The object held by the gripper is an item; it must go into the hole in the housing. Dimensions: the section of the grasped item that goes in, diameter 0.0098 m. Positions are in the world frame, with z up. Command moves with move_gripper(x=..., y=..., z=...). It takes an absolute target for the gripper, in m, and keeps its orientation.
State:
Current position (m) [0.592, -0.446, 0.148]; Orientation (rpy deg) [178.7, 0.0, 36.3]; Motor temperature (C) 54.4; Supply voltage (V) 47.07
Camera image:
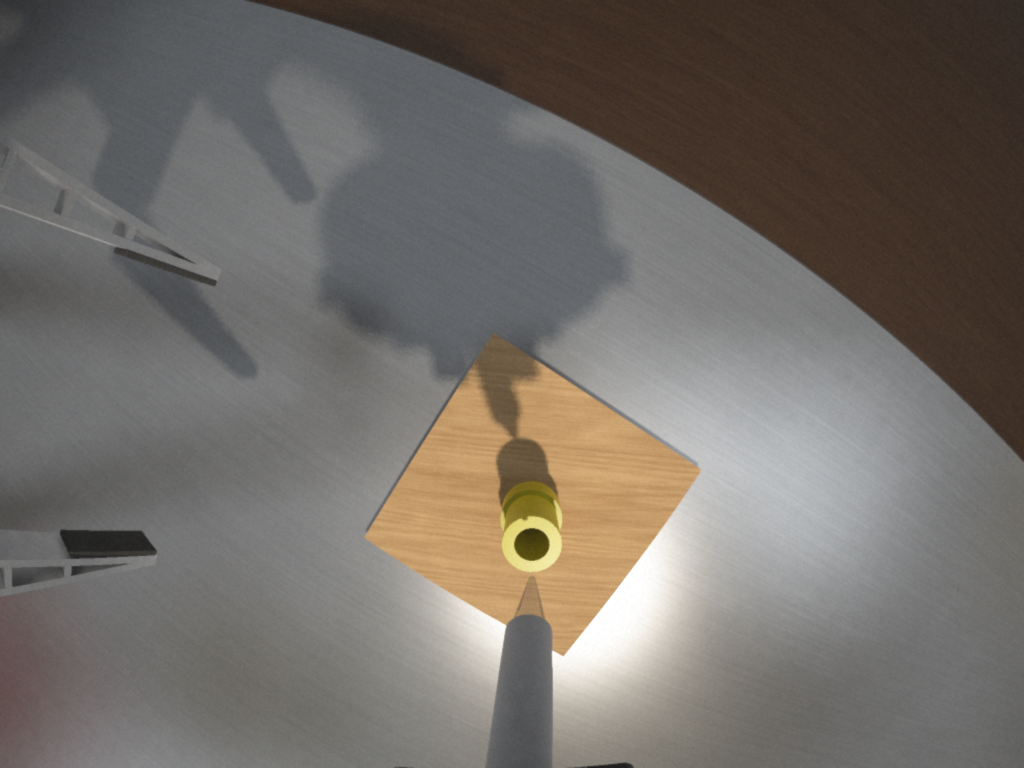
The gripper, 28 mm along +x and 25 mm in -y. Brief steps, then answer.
Now at [0.592, -0.446, 0.148]
Move by [0.028, -0.025, 0.000]
x: 0.592 + 0.028 = 0.620
y: -0.446 - 0.025 = -0.471
z: 0.148 + 0.000 = 0.148
Answer: move_gripper(x=0.620, y=-0.471, z=0.148)
